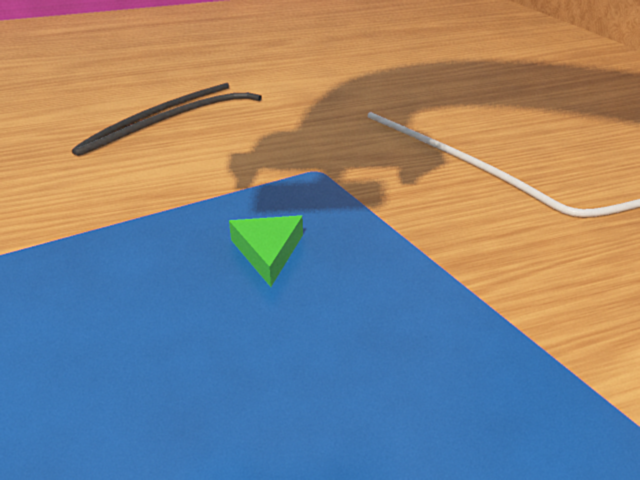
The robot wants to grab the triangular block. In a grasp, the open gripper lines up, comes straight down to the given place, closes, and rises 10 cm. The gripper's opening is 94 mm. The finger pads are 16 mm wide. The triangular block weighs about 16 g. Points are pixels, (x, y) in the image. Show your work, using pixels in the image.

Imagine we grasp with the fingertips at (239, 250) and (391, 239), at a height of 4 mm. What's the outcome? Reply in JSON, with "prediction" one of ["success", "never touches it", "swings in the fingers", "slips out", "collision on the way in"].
Way in: a finger hits the triangular block at (237, 230).
Answer: {"prediction": "collision on the way in"}
